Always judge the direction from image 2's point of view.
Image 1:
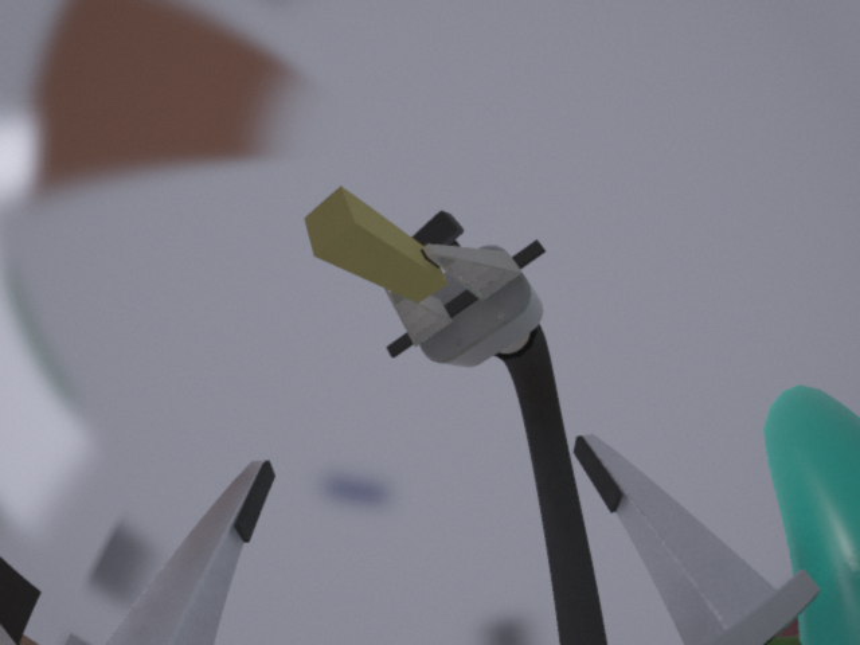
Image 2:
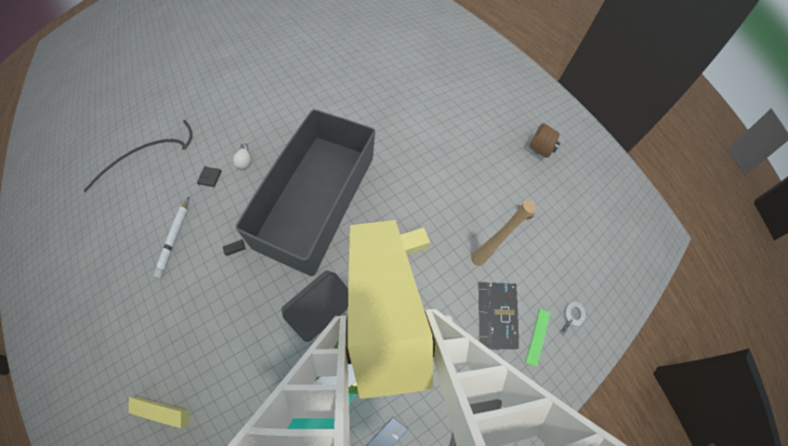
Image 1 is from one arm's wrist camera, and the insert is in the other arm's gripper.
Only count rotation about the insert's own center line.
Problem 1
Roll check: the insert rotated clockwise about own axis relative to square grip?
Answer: no
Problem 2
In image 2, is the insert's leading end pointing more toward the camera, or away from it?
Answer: away
